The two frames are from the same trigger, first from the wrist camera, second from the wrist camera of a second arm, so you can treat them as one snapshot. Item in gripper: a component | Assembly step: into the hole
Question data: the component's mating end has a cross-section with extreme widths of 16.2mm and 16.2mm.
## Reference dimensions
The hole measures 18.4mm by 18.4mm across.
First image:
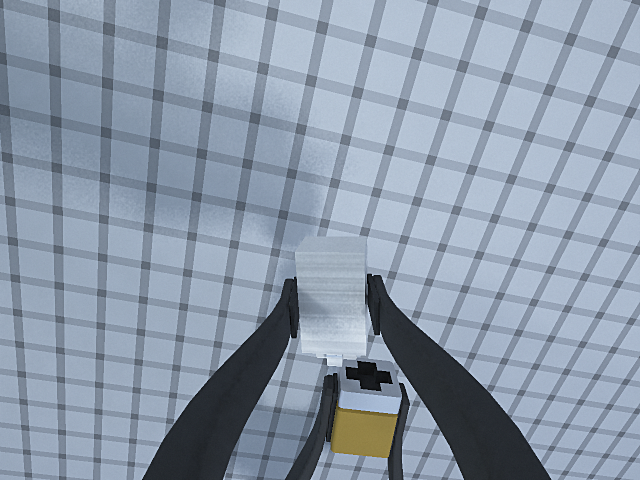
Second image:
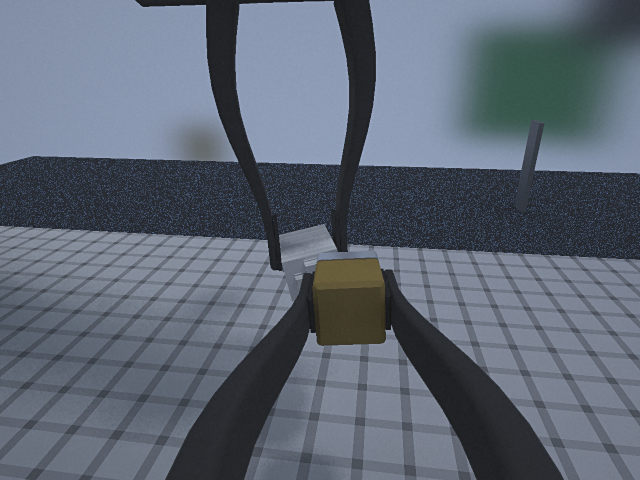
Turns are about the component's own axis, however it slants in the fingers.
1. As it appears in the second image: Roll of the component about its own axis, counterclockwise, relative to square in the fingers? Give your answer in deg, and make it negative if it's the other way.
8
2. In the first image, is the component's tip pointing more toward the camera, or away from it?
away
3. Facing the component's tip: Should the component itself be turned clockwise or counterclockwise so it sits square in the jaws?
clockwise
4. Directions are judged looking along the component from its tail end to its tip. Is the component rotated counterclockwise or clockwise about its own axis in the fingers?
clockwise
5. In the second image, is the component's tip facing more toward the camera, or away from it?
toward
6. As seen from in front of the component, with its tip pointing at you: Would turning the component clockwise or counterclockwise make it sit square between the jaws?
clockwise
